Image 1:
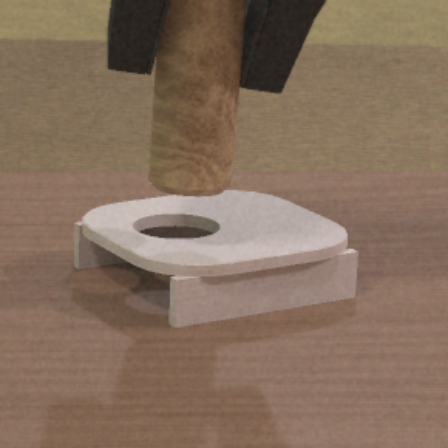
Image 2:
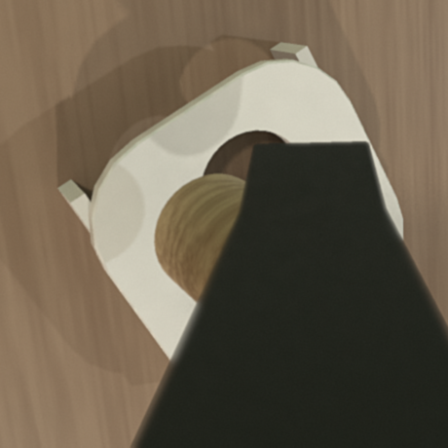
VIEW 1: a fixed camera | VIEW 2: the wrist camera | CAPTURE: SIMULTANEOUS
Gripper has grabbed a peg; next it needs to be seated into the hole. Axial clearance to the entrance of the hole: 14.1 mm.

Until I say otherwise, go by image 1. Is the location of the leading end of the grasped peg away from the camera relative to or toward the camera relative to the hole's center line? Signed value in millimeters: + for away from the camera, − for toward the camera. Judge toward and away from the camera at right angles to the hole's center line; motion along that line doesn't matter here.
-15

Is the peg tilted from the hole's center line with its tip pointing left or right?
left

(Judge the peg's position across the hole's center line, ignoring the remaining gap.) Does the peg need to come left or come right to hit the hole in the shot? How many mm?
Left, 3 mm

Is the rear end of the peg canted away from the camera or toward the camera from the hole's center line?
away
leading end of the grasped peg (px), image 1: (189, 189)
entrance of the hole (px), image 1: (176, 226)
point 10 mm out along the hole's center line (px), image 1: (177, 188)
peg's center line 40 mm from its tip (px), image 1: (201, 26)
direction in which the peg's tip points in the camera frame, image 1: [-0.04, 0.94, 0.34]
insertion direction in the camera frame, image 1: [0.00, 0.92, 0.39]
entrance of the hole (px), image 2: (255, 187)
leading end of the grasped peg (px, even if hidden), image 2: (207, 229)
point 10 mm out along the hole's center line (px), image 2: (276, 198)
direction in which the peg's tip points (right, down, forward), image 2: [-0.53, -0.25, 0.81]
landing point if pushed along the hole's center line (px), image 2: (181, 209)
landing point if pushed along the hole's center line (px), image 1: (187, 243)

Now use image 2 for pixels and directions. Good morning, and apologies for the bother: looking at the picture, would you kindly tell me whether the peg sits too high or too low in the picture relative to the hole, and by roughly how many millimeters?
Too low, by 3 mm

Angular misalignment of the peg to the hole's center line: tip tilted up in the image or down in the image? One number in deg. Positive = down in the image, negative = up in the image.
-2

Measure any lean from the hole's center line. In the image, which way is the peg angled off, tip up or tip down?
Tip up
